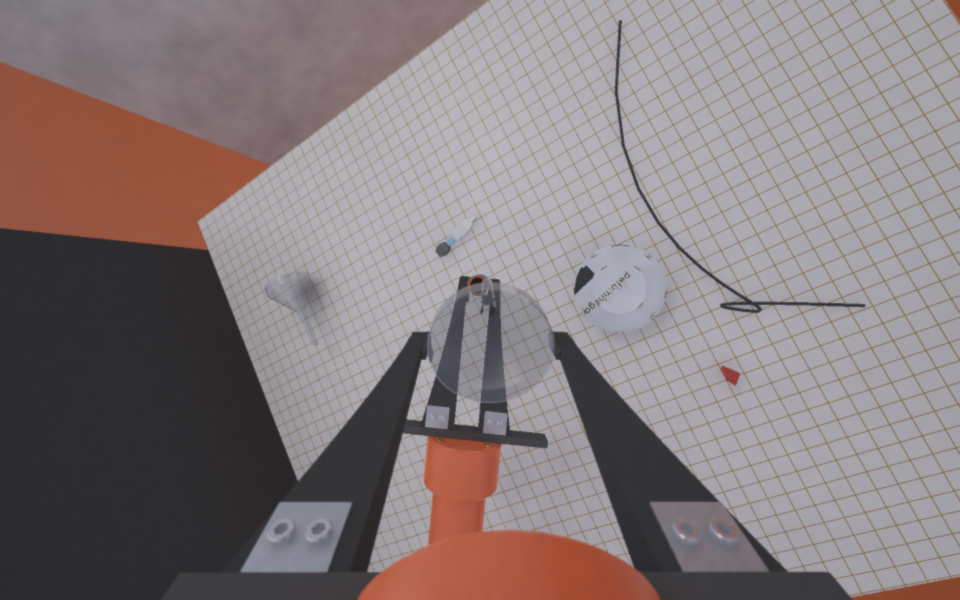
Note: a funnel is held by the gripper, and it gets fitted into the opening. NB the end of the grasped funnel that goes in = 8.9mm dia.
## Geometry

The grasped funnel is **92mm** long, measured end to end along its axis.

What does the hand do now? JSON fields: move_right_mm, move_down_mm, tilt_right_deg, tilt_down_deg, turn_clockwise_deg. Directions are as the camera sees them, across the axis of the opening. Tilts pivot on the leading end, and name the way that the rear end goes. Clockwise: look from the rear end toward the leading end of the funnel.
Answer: {"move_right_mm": -6.2, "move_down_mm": 1.4, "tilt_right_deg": -2, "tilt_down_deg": -17, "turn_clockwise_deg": 0}
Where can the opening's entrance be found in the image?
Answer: (477, 285)
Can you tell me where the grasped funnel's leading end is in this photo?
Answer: (487, 283)
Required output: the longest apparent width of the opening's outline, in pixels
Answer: 16 px
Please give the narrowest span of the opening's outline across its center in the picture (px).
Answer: 16 px
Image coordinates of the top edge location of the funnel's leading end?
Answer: (487, 278)
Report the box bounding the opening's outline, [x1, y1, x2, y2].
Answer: [469, 277, 485, 293]
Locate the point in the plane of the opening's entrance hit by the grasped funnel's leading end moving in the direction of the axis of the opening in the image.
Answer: (487, 283)
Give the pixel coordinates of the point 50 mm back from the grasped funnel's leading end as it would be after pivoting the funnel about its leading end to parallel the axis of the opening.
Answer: (485, 286)
